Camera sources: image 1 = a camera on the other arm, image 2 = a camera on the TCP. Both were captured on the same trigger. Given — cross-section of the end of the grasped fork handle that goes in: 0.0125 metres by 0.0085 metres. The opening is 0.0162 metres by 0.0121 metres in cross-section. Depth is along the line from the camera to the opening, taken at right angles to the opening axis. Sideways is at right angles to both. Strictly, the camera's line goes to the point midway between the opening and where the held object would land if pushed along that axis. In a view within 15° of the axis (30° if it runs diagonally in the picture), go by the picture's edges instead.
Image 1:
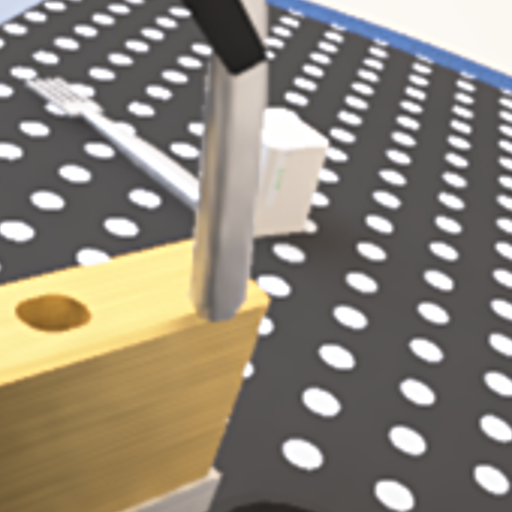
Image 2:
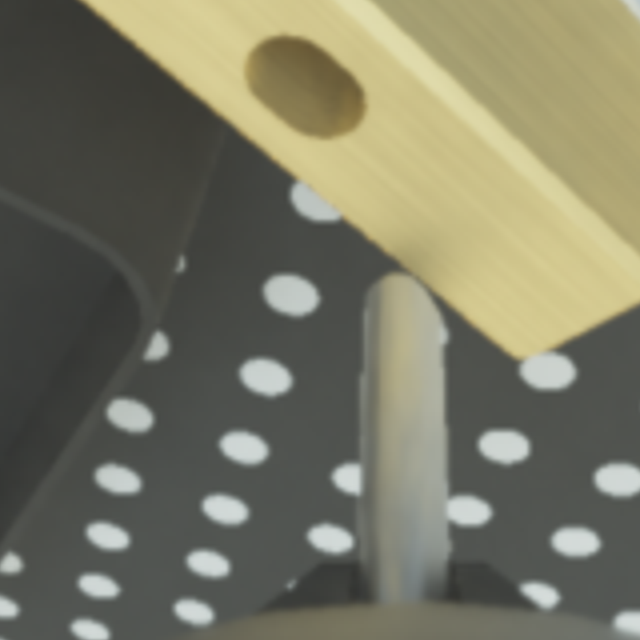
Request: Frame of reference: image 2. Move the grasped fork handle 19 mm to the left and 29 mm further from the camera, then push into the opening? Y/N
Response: No. That move goes the wrong way. Tilt the grasped fork handle's rear end 6 deg to the left and 10 deg further from the camera, pivoting on its leading end. Roll it 17 deg anticlockwise, as seen from its rear end. Shift the grasped fork handle 19 mm to the left and 29 mm nearer to the camera. Then guide it straight in.

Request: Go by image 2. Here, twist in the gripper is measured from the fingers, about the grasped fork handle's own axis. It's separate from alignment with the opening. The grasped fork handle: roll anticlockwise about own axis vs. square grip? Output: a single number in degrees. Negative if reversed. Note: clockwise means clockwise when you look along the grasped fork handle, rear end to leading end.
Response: 28

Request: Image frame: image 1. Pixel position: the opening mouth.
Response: (53, 312)

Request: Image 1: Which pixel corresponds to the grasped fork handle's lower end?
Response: (215, 316)

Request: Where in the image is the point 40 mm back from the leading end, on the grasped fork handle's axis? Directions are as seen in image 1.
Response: (233, 123)

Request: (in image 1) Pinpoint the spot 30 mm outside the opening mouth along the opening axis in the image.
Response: (81, 175)

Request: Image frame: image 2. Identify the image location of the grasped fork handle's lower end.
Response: (403, 294)

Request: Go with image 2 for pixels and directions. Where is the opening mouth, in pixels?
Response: (305, 88)

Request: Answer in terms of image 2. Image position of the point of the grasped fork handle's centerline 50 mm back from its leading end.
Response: (404, 567)

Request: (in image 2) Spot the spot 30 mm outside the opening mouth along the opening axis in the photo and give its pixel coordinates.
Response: (252, 262)

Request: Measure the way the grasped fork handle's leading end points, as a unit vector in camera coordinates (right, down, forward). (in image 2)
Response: [0.01, -0.69, 0.73]

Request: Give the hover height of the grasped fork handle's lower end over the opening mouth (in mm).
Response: 1 mm

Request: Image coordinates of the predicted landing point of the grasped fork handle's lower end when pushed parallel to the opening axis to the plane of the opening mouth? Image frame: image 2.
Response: (404, 290)

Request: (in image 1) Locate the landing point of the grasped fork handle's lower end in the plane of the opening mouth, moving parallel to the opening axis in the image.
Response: (214, 319)

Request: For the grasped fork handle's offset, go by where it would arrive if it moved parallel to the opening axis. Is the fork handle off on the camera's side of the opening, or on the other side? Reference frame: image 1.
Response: the other side

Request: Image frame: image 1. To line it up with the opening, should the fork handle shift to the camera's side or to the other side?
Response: the camera's side

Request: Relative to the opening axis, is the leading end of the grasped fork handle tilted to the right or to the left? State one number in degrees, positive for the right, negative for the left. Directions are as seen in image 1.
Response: 9
